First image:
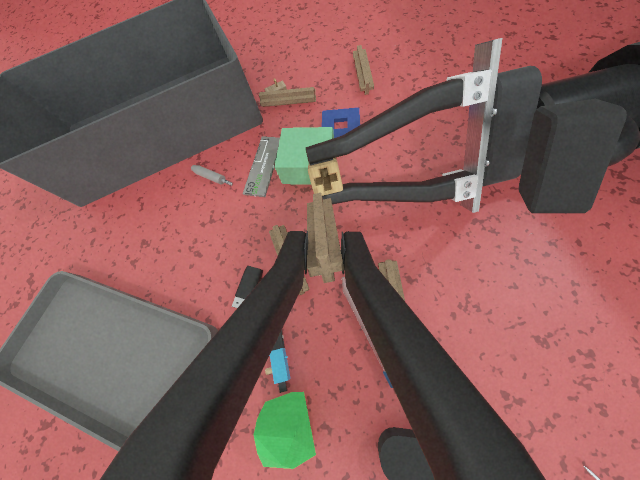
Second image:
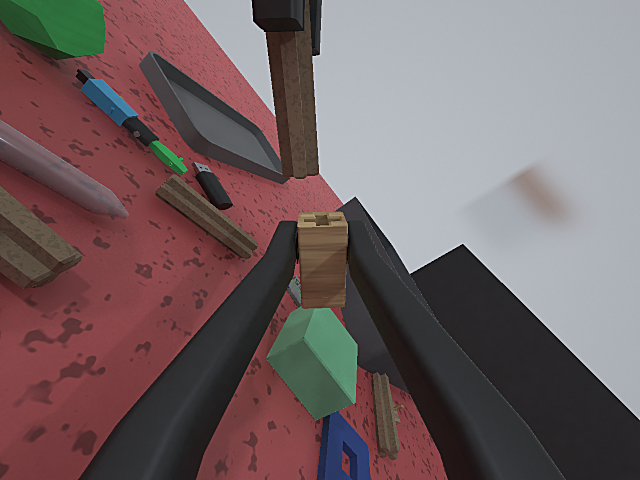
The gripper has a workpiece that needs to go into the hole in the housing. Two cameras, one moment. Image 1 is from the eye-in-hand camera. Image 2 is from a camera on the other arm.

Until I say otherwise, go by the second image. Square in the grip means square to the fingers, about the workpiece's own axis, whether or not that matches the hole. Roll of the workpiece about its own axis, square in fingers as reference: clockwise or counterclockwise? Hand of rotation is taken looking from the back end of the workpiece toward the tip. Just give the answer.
Counterclockwise

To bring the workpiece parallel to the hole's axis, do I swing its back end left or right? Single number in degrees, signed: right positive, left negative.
+2.9

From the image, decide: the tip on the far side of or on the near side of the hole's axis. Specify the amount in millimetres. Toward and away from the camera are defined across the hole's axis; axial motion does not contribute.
6.6 mm to the far side

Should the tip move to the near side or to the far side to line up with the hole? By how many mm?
6.6 mm to the near side

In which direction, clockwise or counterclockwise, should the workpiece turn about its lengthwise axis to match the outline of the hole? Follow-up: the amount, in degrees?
1.5 degrees counterclockwise
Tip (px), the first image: (319, 203)
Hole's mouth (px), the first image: (325, 180)
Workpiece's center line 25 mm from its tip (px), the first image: (321, 223)
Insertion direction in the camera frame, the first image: [-0.02, -0.53, 0.85]
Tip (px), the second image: (301, 175)
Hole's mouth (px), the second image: (321, 218)
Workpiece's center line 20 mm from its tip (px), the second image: (296, 124)
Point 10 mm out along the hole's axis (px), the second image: (321, 196)
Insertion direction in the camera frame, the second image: [0.01, 0.91, 0.40]
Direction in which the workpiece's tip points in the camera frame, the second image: [0.06, 0.90, 0.42]
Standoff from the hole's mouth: 17.3 mm
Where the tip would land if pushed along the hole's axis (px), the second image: (302, 214)
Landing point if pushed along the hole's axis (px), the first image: (319, 193)

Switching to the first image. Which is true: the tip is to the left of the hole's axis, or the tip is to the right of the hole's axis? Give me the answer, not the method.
Left

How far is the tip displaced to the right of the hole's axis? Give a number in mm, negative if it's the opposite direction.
-4.9
